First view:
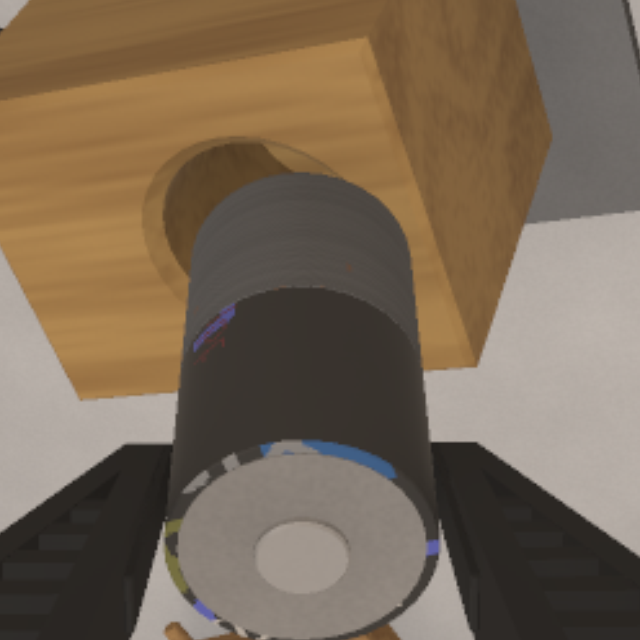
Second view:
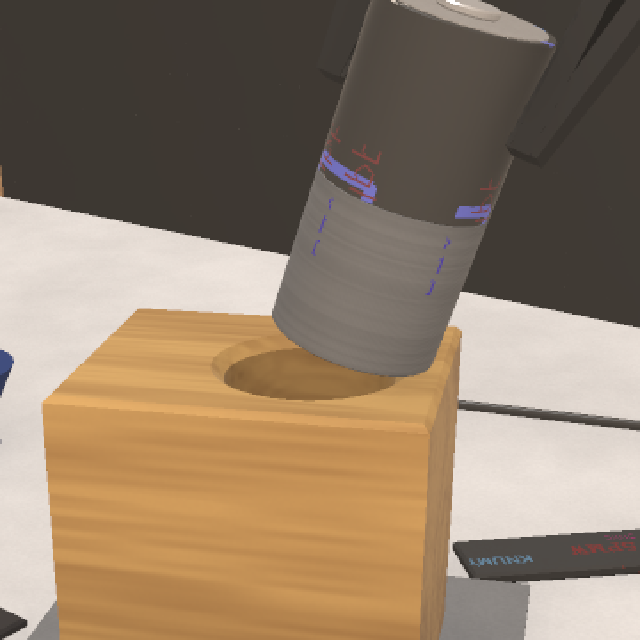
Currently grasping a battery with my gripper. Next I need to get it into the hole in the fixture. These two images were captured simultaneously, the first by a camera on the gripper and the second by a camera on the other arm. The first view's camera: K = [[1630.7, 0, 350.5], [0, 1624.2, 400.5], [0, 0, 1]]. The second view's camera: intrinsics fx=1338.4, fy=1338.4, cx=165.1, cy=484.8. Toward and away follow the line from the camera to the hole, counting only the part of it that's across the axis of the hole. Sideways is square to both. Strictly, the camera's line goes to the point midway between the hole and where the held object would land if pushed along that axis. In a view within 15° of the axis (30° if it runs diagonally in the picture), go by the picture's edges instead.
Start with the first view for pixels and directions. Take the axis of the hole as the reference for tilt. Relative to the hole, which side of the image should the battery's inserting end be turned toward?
Right

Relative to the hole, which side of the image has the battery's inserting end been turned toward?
Left

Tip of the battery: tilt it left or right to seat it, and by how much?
Right by 13°

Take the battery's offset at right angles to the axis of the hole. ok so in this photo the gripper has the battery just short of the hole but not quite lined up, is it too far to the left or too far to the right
too far to the right

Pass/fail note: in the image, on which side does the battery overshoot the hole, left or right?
Right

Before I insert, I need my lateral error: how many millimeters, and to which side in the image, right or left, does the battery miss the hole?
5.3 mm, right

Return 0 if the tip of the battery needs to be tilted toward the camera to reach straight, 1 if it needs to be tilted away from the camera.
0

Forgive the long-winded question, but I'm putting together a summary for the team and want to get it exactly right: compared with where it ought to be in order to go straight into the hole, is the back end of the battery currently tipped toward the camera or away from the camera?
Toward

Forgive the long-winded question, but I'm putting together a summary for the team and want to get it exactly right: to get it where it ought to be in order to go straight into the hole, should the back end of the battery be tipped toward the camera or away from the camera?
Away

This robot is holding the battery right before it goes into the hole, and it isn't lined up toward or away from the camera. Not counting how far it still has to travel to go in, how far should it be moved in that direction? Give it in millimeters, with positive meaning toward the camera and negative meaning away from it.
-4.1 mm
